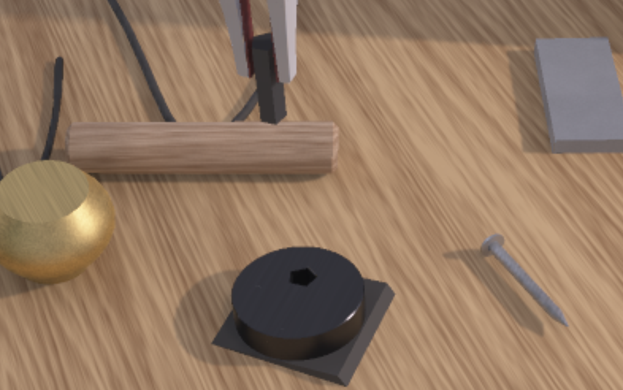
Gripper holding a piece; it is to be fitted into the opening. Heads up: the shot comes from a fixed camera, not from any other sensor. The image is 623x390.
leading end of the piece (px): (272, 115)
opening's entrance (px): (302, 276)
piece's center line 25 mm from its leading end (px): (265, 53)
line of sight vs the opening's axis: 47 degrees
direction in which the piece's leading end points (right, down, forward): [0.18, 0.61, 0.78]
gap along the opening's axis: 69.2 mm
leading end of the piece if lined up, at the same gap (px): (285, 113)
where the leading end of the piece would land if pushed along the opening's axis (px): (290, 278)

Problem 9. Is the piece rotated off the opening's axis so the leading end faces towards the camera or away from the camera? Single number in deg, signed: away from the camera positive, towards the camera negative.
6

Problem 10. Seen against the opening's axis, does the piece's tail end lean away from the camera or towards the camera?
towards

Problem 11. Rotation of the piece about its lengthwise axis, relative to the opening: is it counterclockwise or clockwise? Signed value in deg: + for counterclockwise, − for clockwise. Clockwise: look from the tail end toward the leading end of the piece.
0
